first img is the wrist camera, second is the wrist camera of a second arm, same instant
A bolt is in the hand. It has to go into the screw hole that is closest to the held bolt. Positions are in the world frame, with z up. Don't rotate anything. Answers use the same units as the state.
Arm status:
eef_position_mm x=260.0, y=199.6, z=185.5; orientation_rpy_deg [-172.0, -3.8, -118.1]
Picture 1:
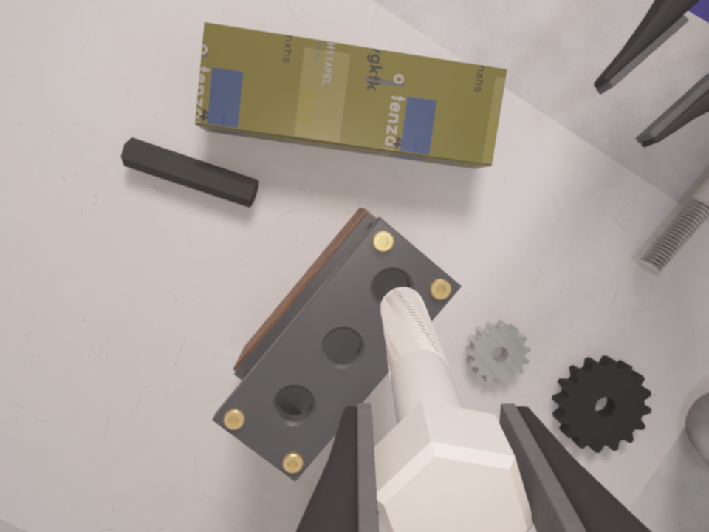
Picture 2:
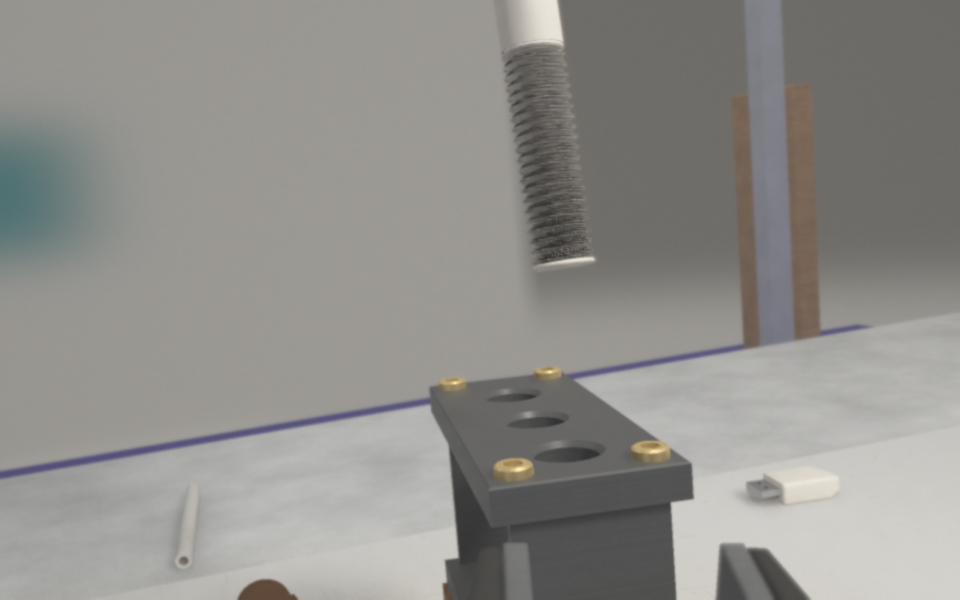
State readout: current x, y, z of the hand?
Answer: x=260.0, y=199.6, z=185.5
